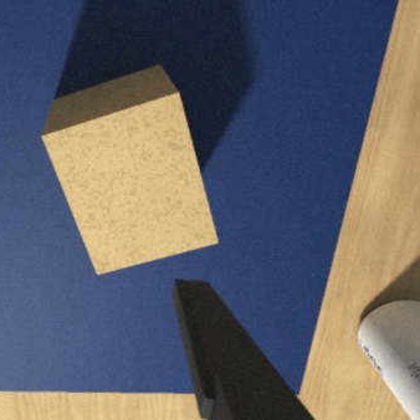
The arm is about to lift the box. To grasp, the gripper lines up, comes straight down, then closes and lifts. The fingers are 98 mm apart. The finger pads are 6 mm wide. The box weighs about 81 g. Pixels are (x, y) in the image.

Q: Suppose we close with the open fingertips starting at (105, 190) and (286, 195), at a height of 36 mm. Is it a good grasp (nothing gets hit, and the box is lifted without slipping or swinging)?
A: No
